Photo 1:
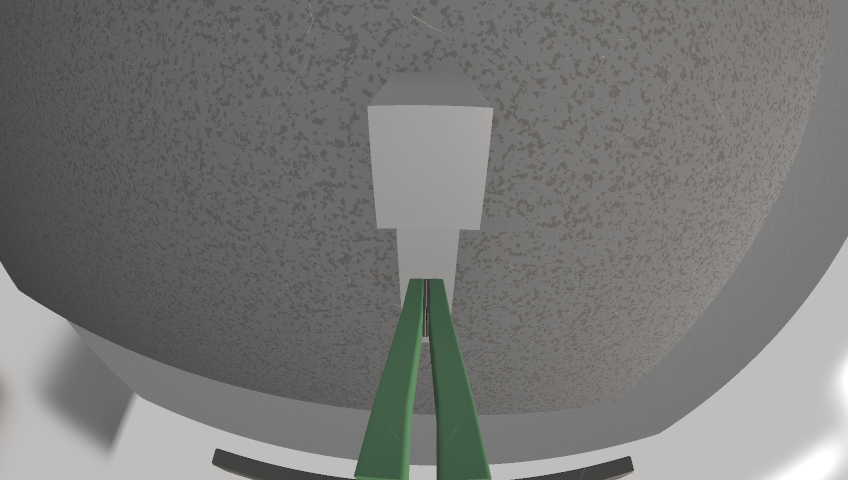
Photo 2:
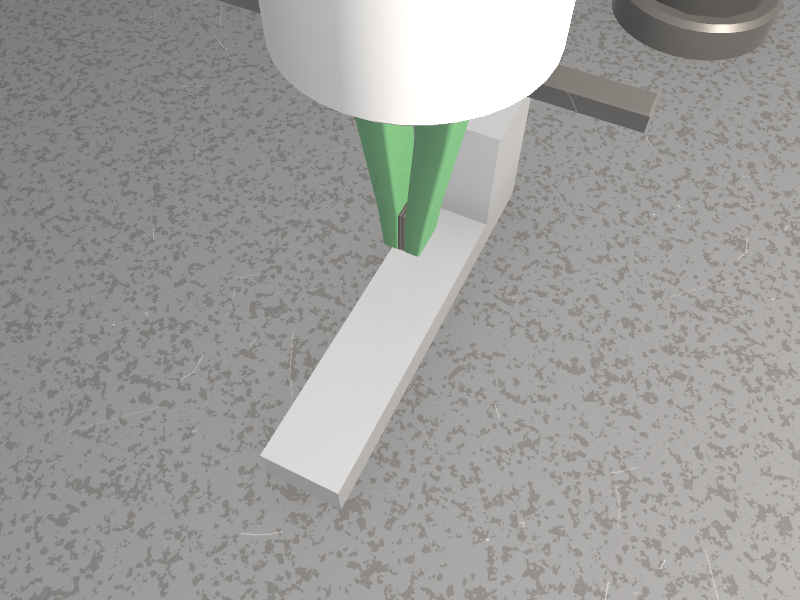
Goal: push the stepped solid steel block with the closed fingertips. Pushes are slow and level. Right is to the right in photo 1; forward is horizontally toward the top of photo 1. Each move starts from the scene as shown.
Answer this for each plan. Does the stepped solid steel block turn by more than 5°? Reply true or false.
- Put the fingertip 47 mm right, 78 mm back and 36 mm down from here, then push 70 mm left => true
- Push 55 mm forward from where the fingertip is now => false
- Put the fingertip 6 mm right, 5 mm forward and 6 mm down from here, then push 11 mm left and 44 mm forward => false
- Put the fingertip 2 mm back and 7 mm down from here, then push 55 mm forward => false
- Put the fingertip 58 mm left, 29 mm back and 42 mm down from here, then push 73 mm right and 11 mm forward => true
